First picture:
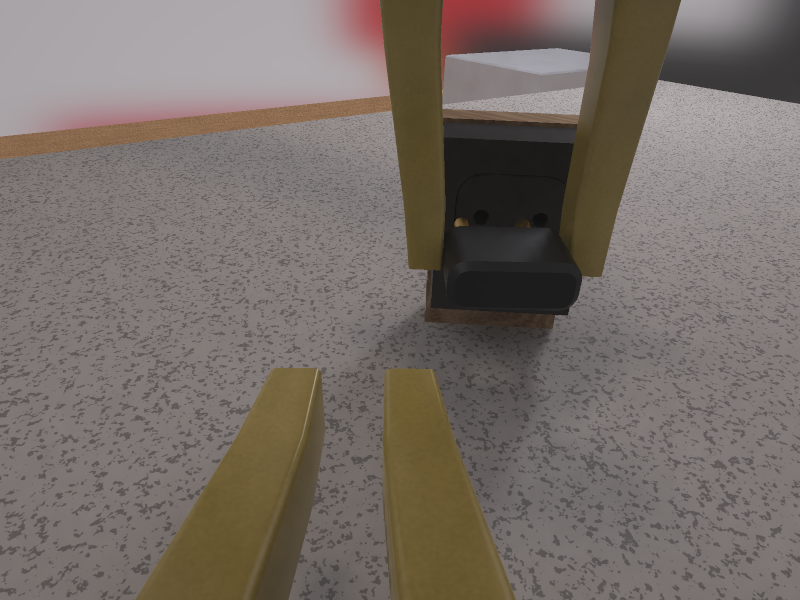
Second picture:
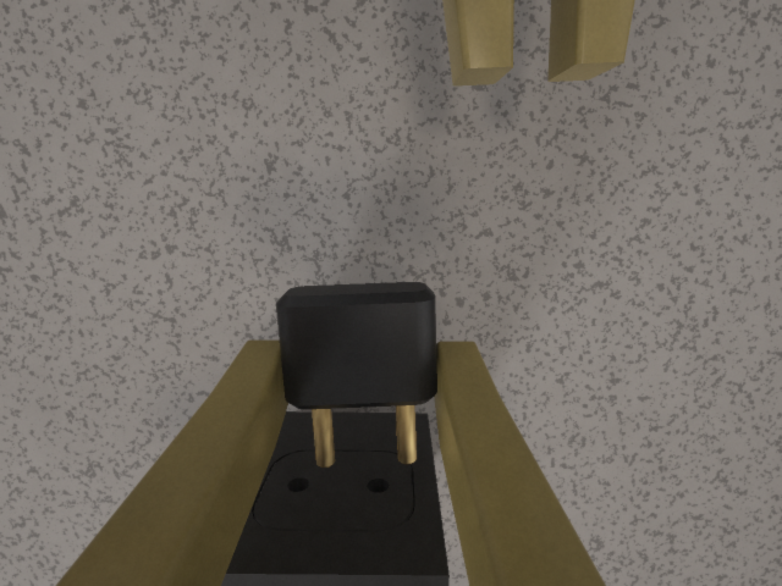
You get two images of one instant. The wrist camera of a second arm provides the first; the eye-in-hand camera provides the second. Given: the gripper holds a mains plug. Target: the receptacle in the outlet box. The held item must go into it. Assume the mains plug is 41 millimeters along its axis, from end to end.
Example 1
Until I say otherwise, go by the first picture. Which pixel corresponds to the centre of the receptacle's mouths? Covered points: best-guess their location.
[510, 218]

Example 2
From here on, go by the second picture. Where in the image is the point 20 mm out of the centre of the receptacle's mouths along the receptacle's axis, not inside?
[336, 408]

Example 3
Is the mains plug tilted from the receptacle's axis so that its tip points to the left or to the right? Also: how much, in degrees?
Right, 3°

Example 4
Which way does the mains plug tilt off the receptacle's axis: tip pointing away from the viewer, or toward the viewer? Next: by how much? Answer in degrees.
Toward, 1°

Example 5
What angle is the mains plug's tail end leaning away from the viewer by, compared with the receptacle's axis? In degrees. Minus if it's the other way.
1

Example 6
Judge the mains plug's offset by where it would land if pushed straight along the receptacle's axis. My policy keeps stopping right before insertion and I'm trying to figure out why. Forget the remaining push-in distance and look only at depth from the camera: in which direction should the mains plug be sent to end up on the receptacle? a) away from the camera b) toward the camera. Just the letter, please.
a

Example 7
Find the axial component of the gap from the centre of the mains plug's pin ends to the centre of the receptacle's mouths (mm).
6.8 mm

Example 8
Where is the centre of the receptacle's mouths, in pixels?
[338, 485]

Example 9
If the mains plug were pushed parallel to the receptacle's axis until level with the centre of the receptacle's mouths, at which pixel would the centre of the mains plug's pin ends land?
[366, 487]

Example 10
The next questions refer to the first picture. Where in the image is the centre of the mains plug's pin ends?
[491, 224]

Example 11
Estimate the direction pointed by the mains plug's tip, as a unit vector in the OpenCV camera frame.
[0.00, -0.51, 0.86]

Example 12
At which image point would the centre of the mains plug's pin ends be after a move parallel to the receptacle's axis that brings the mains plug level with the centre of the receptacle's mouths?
[489, 215]

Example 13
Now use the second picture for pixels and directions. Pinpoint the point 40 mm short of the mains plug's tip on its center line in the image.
[356, 295]

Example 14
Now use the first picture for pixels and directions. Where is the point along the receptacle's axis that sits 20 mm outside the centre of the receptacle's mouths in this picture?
[518, 245]

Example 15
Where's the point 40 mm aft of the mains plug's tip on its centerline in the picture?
[514, 287]

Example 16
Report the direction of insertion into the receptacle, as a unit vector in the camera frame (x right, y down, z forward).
[0.05, -0.51, 0.86]

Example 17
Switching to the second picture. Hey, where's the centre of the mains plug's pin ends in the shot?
[366, 461]

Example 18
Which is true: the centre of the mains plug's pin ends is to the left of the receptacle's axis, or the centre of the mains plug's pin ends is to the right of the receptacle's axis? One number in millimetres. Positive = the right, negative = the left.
6.7

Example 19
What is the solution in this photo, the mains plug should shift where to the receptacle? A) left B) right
A

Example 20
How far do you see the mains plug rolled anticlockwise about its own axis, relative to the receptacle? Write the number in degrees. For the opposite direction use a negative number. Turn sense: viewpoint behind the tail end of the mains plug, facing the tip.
1

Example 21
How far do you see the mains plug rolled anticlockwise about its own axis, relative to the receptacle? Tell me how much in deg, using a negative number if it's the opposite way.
1

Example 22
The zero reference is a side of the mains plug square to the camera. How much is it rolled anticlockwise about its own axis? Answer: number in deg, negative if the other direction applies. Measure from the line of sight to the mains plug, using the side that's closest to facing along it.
-5
